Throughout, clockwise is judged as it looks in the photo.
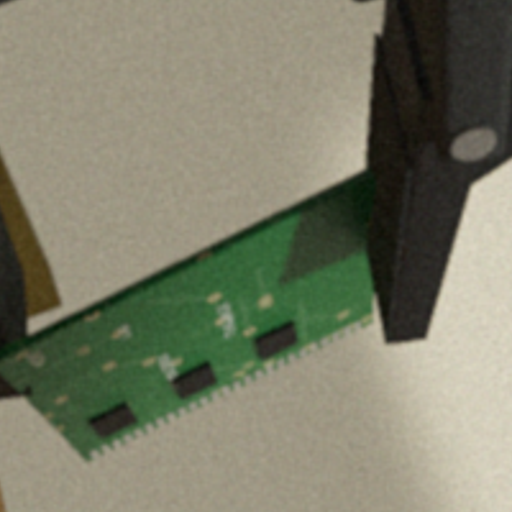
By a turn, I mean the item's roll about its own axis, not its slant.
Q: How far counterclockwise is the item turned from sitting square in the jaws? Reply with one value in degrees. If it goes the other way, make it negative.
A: 17.3
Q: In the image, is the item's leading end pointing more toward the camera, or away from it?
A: Away
